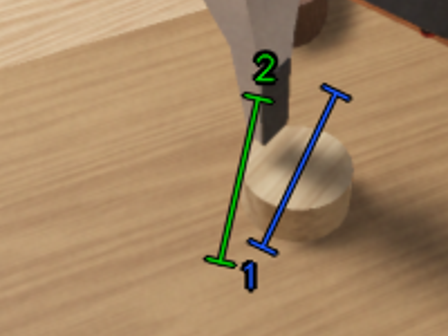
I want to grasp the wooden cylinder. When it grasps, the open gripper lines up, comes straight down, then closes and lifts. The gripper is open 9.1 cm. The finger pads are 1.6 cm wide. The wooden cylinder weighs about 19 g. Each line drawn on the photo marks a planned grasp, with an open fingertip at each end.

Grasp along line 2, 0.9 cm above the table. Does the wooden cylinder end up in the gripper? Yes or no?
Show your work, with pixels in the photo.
Open fingertips: [220, 261] and [258, 98]
Way in: clear.
The fingers overlap it by 1.1 cm from their tips.
They only catch its edge, so the first finger pushes it aside.
Answer: No
